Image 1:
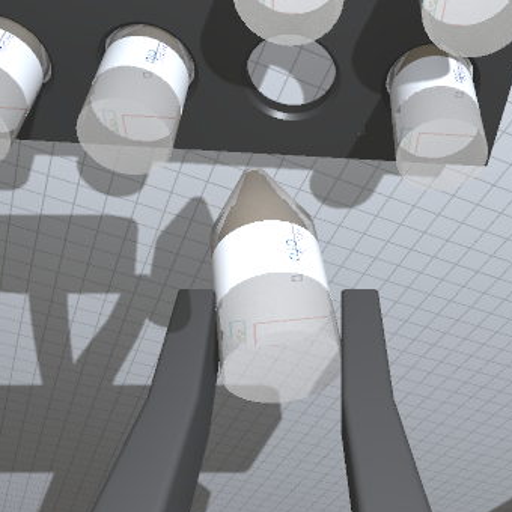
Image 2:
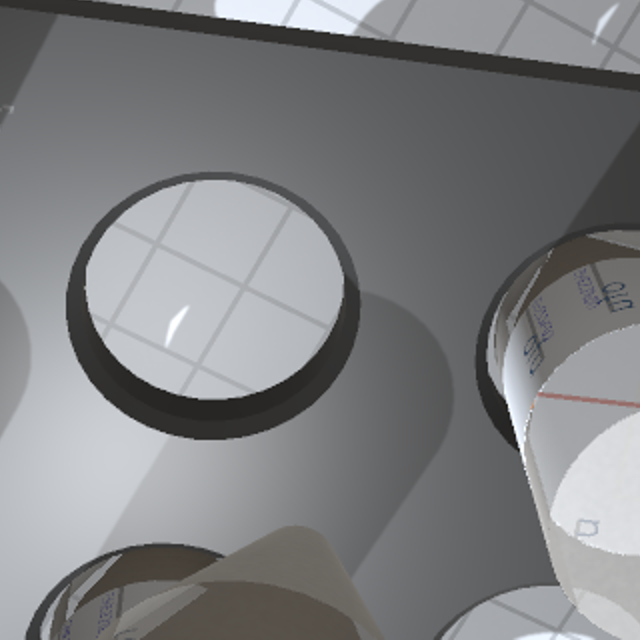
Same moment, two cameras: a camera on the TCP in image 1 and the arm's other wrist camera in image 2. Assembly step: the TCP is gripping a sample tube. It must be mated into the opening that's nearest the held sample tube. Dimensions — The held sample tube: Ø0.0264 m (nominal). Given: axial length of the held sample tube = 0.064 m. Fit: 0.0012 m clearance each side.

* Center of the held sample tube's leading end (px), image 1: [253, 176]
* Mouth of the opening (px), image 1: [290, 78]
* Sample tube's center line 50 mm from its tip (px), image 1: [275, 318]
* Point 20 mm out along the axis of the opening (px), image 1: [287, 116]
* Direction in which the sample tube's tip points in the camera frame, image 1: [-0.18, -0.74, 0.65]
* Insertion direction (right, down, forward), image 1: [0.00, -0.76, 0.65]
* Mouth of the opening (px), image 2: [214, 308]
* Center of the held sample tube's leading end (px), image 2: [297, 560]
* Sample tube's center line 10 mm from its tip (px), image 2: [277, 630]
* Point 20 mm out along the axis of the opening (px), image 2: [210, 396]
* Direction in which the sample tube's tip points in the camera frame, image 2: [0.10, -0.27, 0.96]
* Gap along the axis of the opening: 48 mm
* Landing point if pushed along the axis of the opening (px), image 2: [287, 313]
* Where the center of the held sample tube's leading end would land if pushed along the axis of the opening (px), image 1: [265, 78]
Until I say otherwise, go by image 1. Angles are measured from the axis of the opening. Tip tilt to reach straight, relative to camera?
2° toward the camera.
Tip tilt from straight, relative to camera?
2° away from the camera.
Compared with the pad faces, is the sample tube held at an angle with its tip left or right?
Left
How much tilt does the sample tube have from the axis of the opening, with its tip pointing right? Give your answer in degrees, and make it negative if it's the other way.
-10
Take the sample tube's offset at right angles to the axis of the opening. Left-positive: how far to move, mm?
-8 mm
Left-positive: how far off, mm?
8 mm
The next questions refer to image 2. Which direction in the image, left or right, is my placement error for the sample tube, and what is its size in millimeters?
Right, 8 mm
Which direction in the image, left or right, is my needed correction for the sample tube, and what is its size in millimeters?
Left, 8 mm
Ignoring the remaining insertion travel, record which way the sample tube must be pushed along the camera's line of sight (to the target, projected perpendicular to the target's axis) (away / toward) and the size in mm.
Toward, 1 mm
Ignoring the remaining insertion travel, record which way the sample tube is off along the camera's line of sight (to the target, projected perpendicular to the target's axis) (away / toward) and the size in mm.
Away, 1 mm
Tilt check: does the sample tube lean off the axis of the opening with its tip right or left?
Right
